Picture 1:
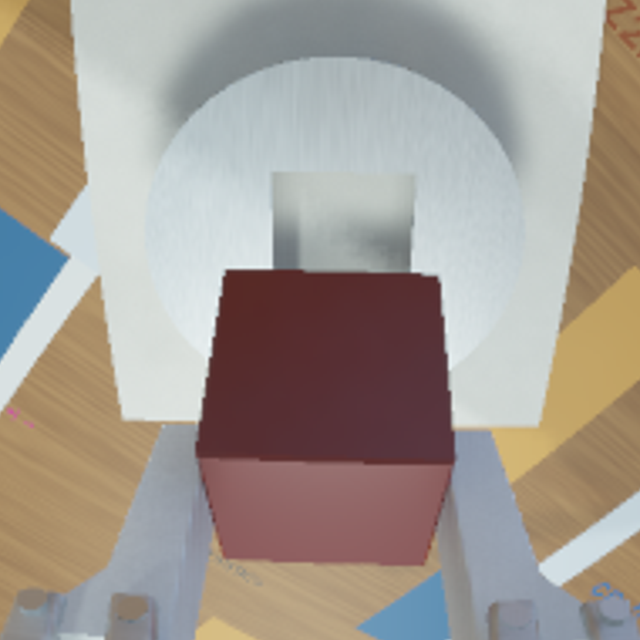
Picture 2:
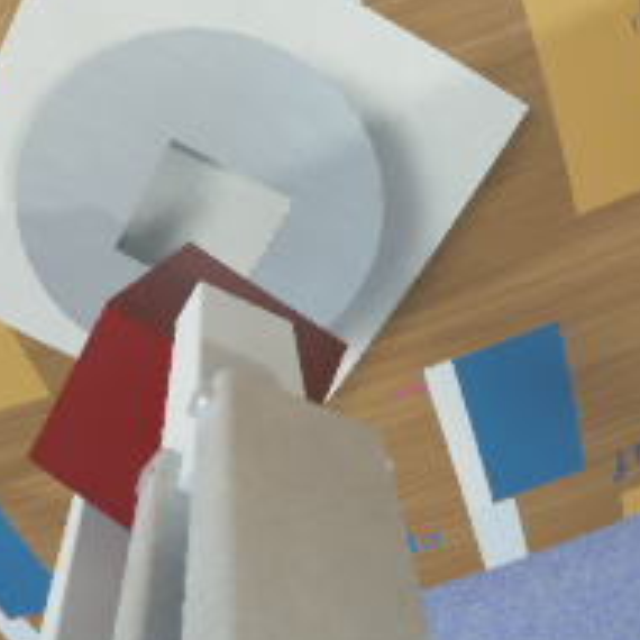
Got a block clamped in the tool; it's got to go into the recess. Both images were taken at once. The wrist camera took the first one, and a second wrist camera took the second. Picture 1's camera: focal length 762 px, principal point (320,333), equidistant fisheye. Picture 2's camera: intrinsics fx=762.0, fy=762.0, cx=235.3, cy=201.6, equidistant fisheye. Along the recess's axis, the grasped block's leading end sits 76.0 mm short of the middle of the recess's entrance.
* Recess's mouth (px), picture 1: (342,238)
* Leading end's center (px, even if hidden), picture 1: (331,338)
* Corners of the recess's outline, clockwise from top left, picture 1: (271,171), (416,174), (408,301), (274,299)
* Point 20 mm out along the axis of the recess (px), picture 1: (343,266)
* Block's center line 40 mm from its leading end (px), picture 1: (325,499)
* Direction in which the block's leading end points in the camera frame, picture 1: [0.04, -0.76, 0.65]
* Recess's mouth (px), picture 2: (201,226)
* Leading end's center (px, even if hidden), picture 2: (225,362)
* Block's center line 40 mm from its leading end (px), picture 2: (161,442)
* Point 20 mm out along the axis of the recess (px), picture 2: (197,253)
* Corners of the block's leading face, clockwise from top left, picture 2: (192,244), (344,344), (255,467), (118,375)
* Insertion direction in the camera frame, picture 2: [0.03, -0.37, 0.93]
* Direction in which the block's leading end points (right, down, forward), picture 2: [0.29, -0.20, 0.94]
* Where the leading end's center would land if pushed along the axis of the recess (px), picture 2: (233,231)
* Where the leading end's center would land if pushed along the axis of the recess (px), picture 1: (332,208)
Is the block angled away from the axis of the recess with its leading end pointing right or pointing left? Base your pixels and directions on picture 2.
Right
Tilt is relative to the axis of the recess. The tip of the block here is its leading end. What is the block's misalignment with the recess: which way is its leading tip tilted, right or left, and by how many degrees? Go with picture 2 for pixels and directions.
Right, 16 degrees
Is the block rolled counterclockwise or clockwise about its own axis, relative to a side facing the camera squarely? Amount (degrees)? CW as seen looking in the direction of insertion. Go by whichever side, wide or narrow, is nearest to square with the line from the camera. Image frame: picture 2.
Counterclockwise, 5 degrees
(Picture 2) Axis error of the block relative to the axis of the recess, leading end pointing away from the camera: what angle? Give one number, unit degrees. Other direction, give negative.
8
